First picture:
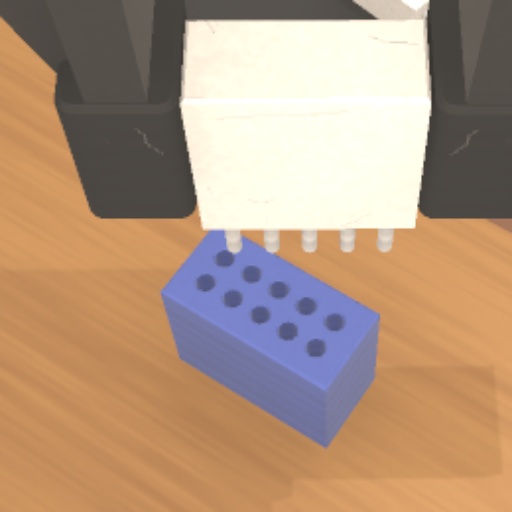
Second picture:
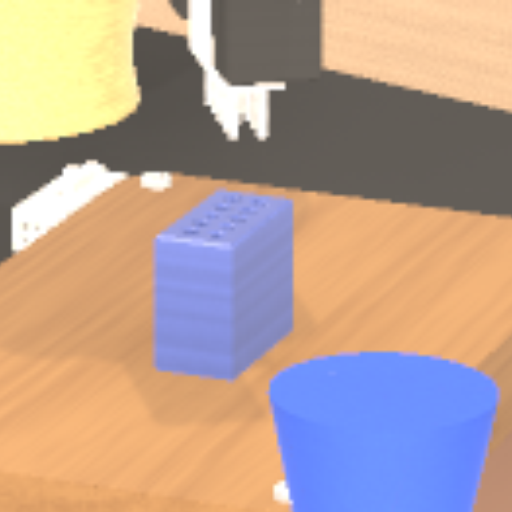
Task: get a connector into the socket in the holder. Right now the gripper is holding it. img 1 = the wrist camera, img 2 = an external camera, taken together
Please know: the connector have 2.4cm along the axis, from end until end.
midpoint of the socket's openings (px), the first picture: (269, 301)
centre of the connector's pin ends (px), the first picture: (309, 230)
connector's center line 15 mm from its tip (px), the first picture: (307, 133)
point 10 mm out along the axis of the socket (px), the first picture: (264, 254)
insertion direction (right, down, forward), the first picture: [0.00, 0.43, 0.90]
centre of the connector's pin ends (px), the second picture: (235, 120)
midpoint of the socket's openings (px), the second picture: (224, 216)
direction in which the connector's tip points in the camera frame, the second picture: [-0.05, 0.89, 0.45]
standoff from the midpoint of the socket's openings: 14 mm
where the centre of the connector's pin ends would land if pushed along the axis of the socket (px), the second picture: (235, 227)
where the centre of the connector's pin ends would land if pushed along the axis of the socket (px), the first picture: (311, 297)
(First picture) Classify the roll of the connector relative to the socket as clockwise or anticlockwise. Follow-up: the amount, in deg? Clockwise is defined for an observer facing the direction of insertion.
33.6 deg anticlockwise
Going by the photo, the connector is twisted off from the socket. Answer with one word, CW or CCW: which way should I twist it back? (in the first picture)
CW
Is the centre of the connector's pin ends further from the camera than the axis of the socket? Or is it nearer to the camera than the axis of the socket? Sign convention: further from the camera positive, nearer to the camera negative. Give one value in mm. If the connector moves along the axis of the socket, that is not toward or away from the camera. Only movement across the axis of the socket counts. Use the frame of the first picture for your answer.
0
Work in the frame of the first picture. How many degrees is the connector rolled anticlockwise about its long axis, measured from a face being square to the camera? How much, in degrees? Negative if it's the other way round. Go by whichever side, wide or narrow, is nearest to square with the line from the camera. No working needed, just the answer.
-1.0
